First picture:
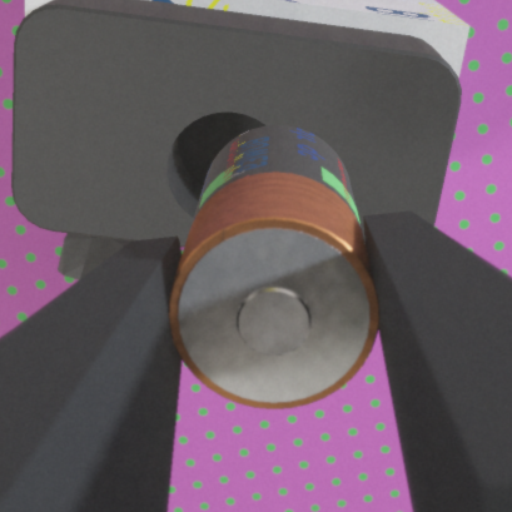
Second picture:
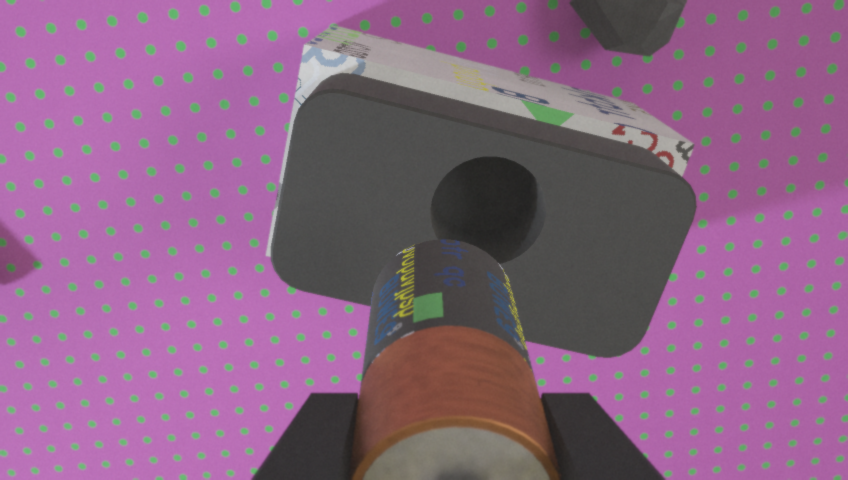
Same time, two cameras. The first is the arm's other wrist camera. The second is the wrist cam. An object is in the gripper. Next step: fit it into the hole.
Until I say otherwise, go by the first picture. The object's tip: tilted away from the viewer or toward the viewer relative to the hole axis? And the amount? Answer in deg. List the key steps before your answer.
If it were straight, the object would be seen about 19° from end-on
It's seen about 17° from end-on
Its back end leans 19 - 17 = 2° toward the viewer, so its tip points away from the viewer
Answer: 2° away

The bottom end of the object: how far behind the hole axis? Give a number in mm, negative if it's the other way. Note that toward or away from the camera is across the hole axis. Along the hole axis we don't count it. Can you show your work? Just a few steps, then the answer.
The first picture: tip at (277, 197), hole at (227, 172)
The second picture: tip at (442, 302), hole at (488, 212)
Let g be the gap along the axis, d the offset away from the first picture's camera, and s the offset to the right in the first picture
s ≈ 10.0 mm
In the first picture it looks 2.9 mm out along the axis: 0.31 g + 0.95 d - 0.08 s = 2.9
In the second picture it looks 14.0 mm out along the axis: 0.34 g - 0.83 d - 0.43 s = 14.0
Solving: g = 35.3 mm, d = -7.6 mm
Answer: -7.6

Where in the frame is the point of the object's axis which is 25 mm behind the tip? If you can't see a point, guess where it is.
(276, 247)

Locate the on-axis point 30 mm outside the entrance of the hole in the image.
(219, 221)

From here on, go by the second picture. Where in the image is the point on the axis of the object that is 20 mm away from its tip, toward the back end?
(446, 364)

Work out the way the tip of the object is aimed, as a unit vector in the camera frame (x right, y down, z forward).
[-0.01, -0.40, 0.92]

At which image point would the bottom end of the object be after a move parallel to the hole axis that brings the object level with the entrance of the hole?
(438, 234)

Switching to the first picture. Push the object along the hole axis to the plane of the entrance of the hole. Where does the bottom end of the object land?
(277, 142)

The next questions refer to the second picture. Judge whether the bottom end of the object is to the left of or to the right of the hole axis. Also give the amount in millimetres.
12.0 mm left

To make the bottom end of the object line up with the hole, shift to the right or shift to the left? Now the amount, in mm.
12.0 mm right
